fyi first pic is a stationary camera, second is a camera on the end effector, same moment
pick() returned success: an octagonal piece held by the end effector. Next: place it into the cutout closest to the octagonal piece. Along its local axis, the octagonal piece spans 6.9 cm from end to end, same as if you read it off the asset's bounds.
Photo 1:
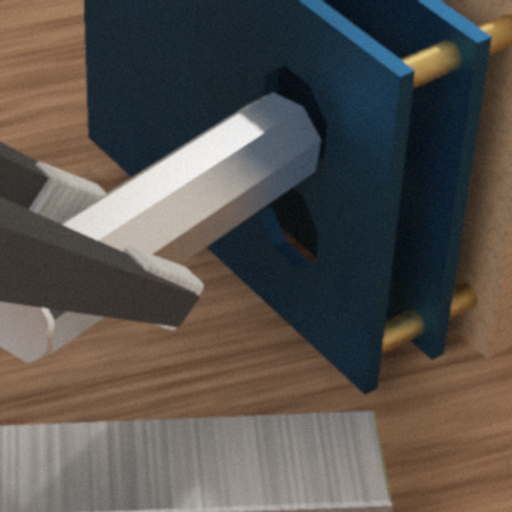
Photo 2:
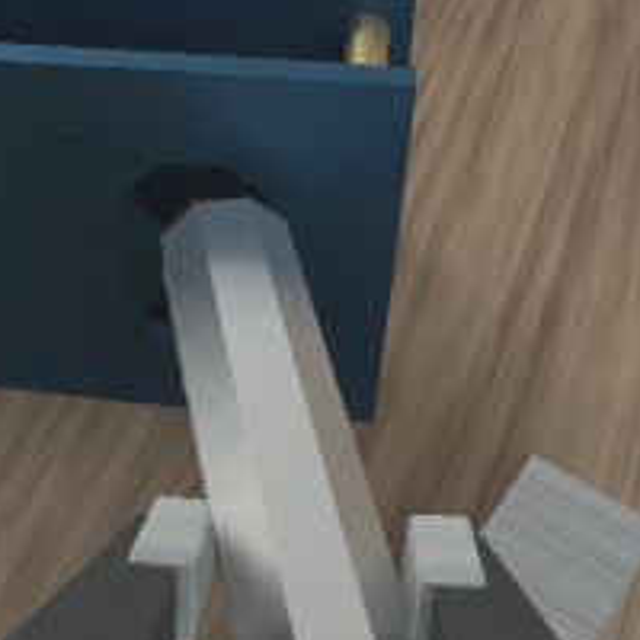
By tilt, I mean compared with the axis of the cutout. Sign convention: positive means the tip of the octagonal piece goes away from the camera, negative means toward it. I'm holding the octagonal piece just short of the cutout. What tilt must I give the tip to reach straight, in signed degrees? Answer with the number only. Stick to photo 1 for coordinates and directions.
-17
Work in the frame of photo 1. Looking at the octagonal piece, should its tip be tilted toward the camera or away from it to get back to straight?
toward
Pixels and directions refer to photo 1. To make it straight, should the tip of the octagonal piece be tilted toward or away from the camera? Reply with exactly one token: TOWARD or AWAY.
TOWARD
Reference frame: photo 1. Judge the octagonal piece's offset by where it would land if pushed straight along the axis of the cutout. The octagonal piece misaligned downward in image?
Yes
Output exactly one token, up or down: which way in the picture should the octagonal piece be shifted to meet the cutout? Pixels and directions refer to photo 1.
up
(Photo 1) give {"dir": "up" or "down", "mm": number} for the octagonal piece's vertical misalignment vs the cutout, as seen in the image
{"dir": "down", "mm": 2.4}
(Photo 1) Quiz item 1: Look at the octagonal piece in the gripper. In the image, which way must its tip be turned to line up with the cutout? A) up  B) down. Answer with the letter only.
B
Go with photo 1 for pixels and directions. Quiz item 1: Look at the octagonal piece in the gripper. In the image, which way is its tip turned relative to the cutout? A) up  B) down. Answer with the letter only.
A
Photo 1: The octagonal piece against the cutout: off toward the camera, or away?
toward the camera
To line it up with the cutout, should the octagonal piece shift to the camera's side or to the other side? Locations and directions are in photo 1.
the other side
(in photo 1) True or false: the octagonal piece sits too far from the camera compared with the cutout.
False
